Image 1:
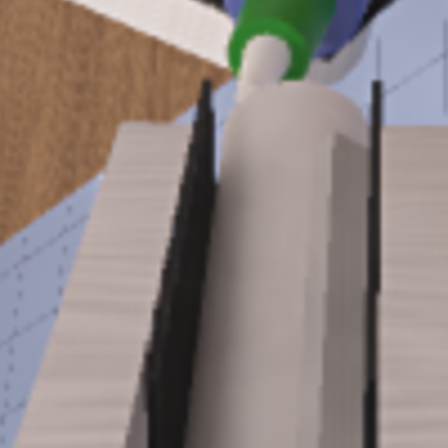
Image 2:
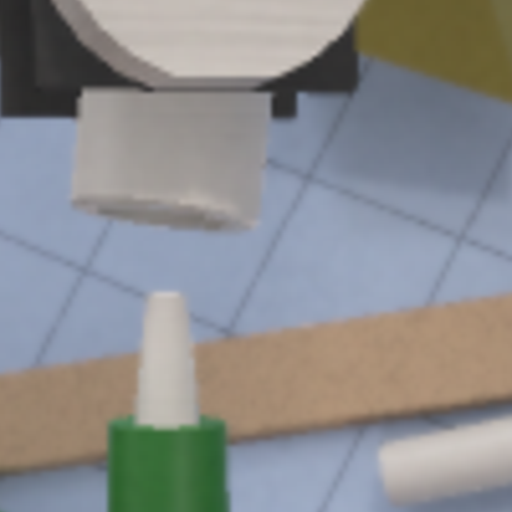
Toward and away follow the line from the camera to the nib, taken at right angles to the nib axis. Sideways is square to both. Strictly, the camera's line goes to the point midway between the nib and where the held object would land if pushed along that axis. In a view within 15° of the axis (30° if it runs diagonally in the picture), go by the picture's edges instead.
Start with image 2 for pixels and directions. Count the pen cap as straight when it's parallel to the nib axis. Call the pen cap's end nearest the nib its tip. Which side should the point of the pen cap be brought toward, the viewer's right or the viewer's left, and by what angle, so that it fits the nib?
The viewer's right, 6.5°

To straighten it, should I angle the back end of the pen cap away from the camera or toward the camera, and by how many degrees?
Toward the camera, 9.4 degrees

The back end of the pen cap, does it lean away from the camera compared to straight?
Yes

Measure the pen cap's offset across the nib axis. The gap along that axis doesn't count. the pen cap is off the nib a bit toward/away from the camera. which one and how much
away, 4.4 mm

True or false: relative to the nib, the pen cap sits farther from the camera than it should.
True

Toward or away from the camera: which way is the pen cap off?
Away from the camera
